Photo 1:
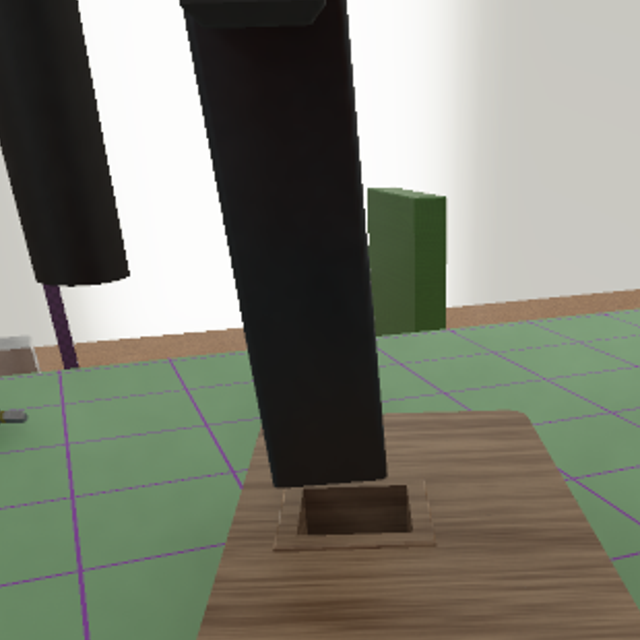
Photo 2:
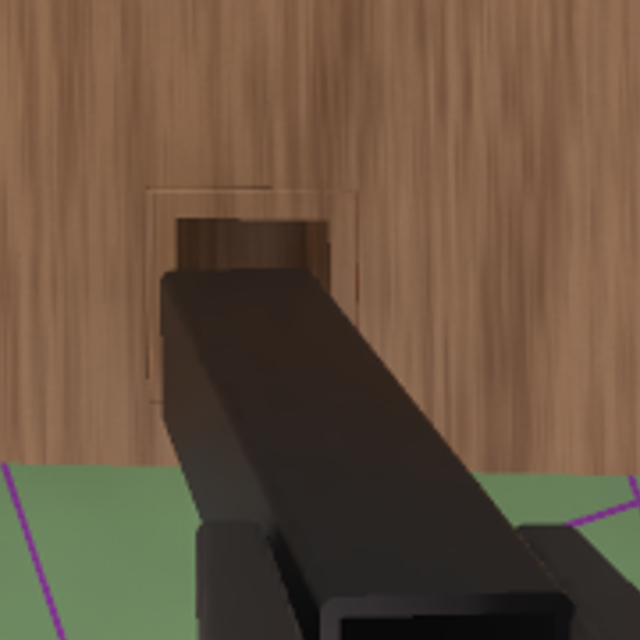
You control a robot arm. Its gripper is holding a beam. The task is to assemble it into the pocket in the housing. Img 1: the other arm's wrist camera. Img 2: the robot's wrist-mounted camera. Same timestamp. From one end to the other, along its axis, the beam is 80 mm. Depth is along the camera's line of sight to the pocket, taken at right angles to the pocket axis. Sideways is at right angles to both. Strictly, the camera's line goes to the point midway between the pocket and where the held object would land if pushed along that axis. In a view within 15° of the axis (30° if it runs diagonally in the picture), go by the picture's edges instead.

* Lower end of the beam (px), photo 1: (331, 458)
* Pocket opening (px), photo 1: (355, 509)
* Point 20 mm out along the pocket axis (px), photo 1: (349, 402)
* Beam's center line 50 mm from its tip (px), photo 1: (287, 137)
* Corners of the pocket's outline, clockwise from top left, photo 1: (303, 488), (406, 485), (413, 532), (296, 536)
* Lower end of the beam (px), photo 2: (238, 347)
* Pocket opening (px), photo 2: (253, 297)
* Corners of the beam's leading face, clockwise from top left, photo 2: (160, 270), (314, 267), (317, 424), (162, 427)
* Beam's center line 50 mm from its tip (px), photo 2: (343, 535)
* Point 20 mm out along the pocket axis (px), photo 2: (275, 342)
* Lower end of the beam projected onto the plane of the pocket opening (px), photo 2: (230, 326)
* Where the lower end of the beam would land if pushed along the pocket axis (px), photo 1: (334, 502)

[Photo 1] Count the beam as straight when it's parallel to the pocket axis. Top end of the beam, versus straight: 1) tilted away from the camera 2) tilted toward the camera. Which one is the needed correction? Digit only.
1

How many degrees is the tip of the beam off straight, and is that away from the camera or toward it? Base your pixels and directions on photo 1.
5°, away from the camera

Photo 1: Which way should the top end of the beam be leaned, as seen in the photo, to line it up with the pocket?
Right

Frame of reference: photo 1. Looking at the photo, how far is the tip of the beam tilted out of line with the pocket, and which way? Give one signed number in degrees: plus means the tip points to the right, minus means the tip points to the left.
3°

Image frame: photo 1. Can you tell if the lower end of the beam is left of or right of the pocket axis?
Left

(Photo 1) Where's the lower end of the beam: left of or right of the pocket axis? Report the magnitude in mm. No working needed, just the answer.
Left, 3.8 mm

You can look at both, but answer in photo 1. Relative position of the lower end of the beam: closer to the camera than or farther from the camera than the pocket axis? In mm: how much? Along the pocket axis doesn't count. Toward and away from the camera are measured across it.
Farther, 3.3 mm

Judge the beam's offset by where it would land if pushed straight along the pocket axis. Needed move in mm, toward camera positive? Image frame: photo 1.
3.3 mm

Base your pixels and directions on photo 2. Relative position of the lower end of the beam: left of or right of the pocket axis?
Left

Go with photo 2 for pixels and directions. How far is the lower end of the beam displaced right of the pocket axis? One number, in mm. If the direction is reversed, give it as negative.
-4.4

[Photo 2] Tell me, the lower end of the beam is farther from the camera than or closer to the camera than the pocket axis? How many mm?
Farther, 2.4 mm

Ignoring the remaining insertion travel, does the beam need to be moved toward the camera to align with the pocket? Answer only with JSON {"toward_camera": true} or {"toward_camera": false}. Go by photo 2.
{"toward_camera": true}
